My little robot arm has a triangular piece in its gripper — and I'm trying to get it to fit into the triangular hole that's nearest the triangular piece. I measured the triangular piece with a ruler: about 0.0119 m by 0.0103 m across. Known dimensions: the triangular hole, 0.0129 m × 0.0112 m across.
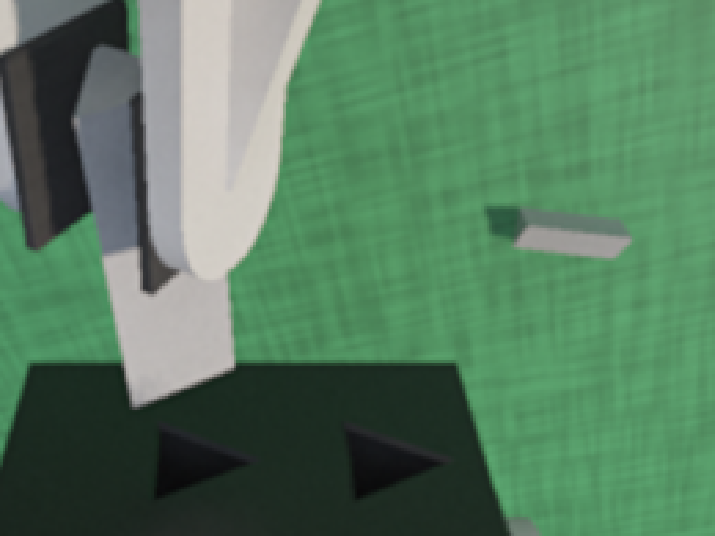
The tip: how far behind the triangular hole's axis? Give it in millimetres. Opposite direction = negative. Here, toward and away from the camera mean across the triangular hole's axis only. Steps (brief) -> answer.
Tip at (171, 367), triangular hole at (188, 459)
Gap along the axis ≈ 12.0 mm
Pushed straight in, it lands at (176, 450)
Its miss has a component of 9.7 px away from the viewer
Scale that way ≈ 5.51 px/mm
Offset = 9.7 / 5.51 = 1.8 mm
Final answer: 1.8
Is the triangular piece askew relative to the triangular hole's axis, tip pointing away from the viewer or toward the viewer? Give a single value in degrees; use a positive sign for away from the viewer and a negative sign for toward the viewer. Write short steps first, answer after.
If it were straight, the triangular piece would be seen about 55° from end-on
It's seen about 46° from end-on
Its rear end leans 55 - 46 = 9° toward the viewer, so its tip points away from the viewer
Final answer: 9
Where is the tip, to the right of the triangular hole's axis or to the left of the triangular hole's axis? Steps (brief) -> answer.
Tip at (171, 367), triangular hole at (188, 459)
Gap along the axis ≈ 12.0 mm
Pushed straight in, it lands at (176, 450)
Its miss has a component of 11.3 px to the left
Scale that way ≈ 8.53 px/mm
Offset = 11.3 / 8.53 = 1.3 mm
Final answer: left
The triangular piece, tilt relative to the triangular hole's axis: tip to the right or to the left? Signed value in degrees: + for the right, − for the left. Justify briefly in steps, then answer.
Tip at (171, 367)
30 mm back along its center line: (132, 110)
If it were straight, that would be at (152, 83)
The difference has a component of 20.7 px to the left
At about 11.77 px/mm, that's 20.7 / 11.77 = 1.8 mm
Its rear end leans asin(1.8 / 30) = 3° that way, so its tip points to the right
Final answer: 3
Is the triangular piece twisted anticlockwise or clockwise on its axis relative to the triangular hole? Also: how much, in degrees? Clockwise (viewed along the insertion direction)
clockwise, 3 degrees
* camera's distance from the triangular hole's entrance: 10.8 cm
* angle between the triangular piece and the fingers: 7 degrees
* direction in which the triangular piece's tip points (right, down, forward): [0.03, 0.61, 0.79]
